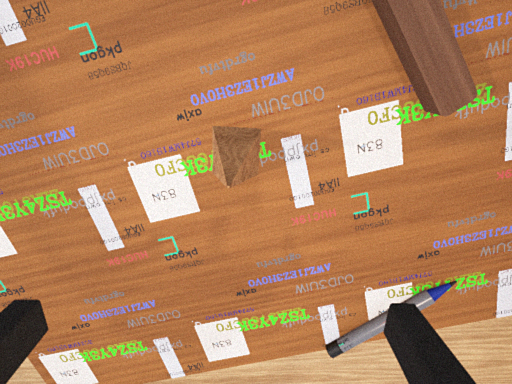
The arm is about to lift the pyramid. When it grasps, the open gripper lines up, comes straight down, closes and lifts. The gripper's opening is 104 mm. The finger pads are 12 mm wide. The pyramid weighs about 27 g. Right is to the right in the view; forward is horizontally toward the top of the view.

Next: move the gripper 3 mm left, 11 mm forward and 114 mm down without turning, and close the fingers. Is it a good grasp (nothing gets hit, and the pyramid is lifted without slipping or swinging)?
Yes

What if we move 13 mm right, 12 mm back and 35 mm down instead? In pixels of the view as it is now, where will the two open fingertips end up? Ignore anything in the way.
(135, 275) and (378, 278)

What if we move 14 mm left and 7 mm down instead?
(13, 299) and (334, 303)

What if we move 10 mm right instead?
(77, 314) and (417, 317)

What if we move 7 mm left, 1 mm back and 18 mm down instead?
(56, 279) and (345, 282)

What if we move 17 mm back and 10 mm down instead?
(74, 330) and (367, 333)
